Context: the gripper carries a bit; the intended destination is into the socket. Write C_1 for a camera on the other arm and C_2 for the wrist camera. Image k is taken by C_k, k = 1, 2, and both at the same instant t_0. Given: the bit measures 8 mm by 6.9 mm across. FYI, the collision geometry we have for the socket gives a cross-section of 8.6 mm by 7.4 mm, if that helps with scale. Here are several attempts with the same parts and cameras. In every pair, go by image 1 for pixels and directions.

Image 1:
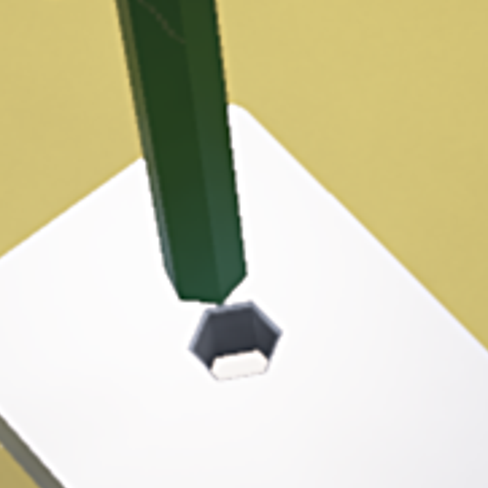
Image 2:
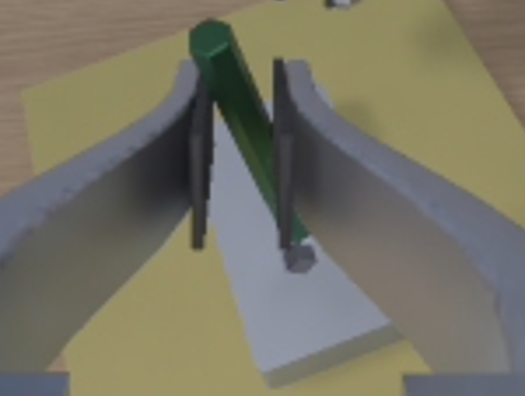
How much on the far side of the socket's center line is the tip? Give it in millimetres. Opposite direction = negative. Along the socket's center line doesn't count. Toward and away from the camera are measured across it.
-0.7
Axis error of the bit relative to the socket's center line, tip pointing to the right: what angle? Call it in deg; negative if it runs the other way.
-1
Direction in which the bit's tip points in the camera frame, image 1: [0.02, 0.46, 0.89]

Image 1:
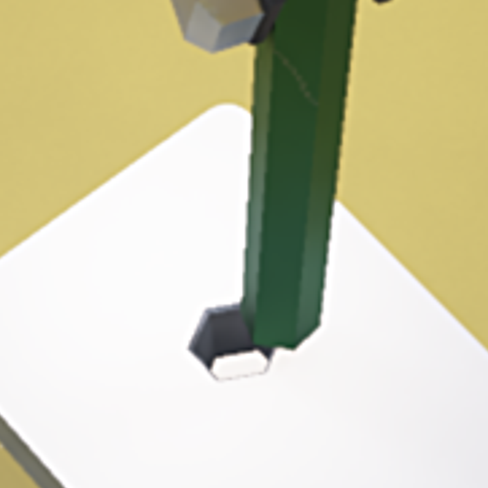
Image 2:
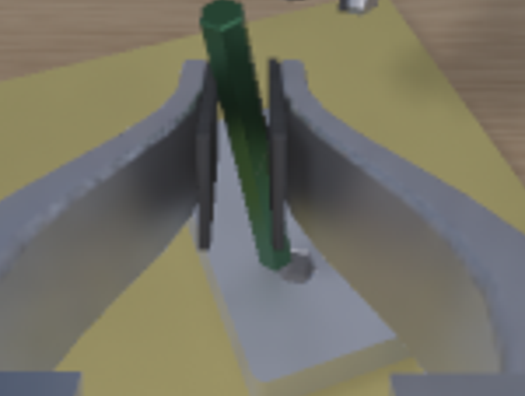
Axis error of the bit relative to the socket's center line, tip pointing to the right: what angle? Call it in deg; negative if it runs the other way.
-7
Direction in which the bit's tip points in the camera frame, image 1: [-0.09, 0.48, 0.87]

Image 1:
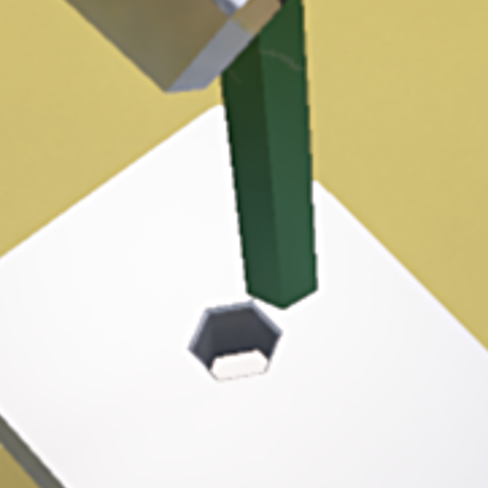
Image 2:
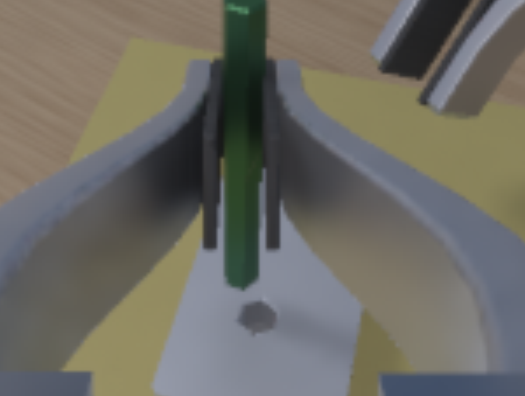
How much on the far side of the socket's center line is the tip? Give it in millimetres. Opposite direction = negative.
0.2
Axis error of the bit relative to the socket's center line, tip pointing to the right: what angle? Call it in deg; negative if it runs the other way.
-1
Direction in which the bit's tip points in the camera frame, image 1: [0.00, 0.37, 0.93]
